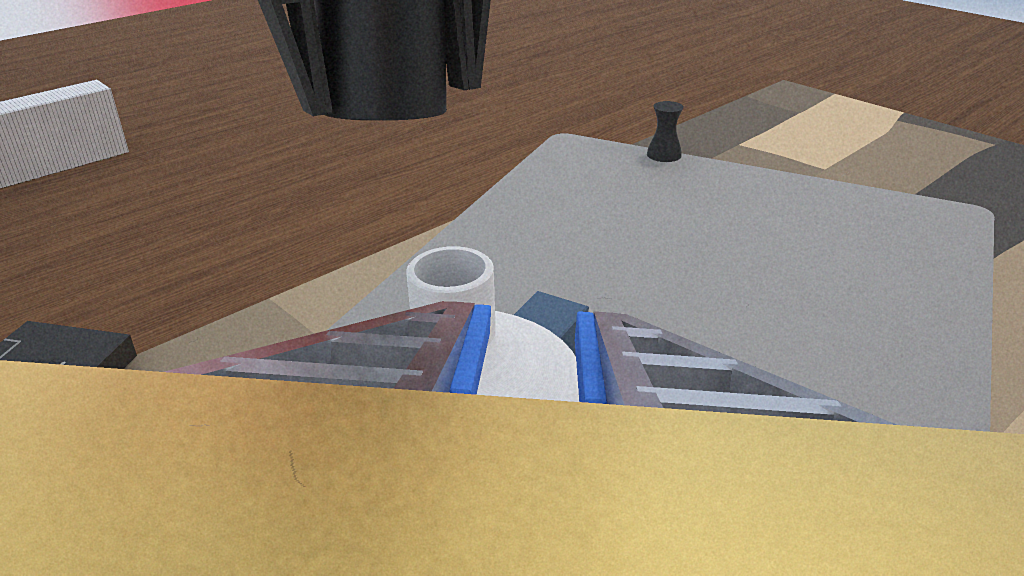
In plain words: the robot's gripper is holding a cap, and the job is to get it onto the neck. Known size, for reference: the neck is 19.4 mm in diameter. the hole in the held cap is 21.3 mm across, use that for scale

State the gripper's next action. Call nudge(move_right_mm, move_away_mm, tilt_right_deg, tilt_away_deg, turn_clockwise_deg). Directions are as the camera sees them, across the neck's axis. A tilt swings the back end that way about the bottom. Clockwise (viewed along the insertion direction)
nudge(11.1, -11.3, -3, -13, 0)
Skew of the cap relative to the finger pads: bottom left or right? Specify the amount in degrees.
left, 6°
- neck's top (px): [449, 267]
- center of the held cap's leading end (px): [384, 112]
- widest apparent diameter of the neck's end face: 87 px
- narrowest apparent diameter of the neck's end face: 45 px
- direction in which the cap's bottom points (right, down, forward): [-0.01, 0.94, 0.33]
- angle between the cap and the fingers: 7°
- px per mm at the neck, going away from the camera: 2.4
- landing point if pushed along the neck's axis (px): [398, 246]
